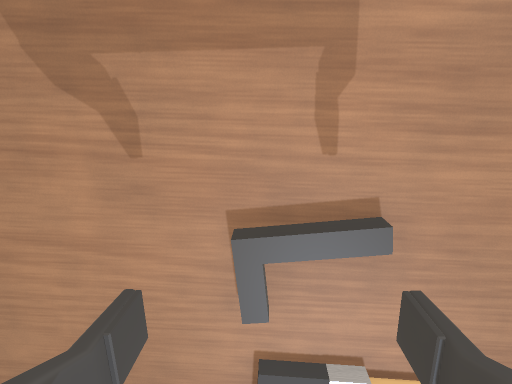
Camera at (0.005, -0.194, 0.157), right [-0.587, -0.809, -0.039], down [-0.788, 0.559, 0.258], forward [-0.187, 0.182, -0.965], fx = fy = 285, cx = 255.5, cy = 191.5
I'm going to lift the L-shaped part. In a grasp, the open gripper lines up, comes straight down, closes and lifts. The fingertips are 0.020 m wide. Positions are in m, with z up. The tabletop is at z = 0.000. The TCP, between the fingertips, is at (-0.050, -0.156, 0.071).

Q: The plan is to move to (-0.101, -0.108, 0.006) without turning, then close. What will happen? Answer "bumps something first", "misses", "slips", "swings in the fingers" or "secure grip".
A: misses

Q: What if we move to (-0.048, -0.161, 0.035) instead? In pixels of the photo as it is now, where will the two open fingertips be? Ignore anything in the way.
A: (182, 255) and (371, 254)

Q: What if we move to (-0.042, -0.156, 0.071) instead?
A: (130, 297) and (386, 298)
